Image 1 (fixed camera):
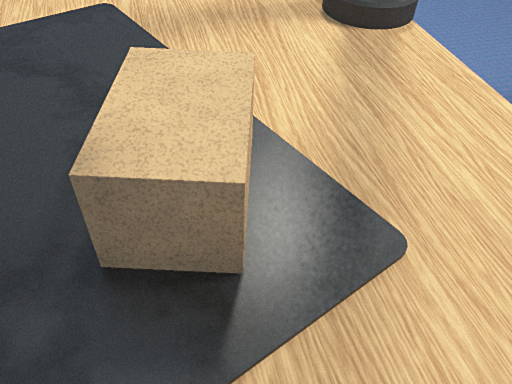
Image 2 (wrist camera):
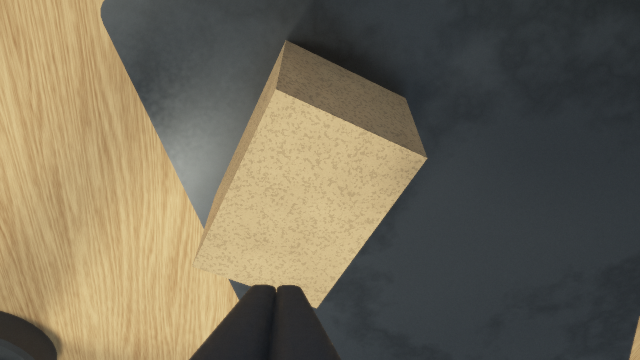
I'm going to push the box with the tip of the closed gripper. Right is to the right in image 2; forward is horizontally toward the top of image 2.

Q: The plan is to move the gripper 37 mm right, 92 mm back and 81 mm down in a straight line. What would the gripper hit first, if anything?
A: Nothing
